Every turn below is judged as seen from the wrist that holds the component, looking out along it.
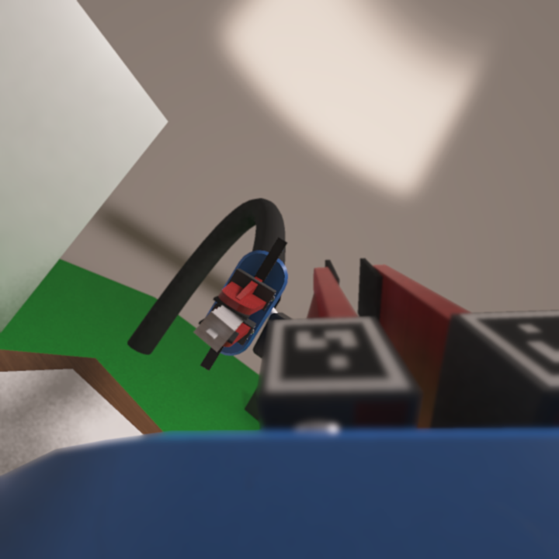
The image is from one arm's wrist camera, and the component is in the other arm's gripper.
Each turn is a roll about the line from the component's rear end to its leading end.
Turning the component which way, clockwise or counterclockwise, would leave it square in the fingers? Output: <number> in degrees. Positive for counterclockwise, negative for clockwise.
-8.6
